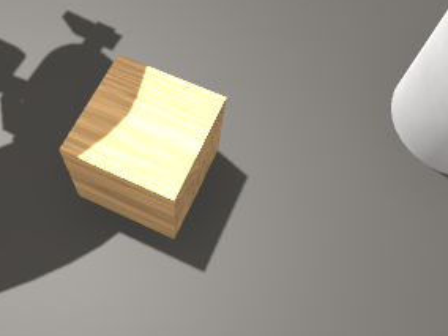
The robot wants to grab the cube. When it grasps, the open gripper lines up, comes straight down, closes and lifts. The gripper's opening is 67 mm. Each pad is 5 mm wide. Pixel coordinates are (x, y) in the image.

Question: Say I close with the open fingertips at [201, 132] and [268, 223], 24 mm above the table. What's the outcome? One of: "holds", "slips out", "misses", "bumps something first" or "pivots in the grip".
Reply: bumps something first
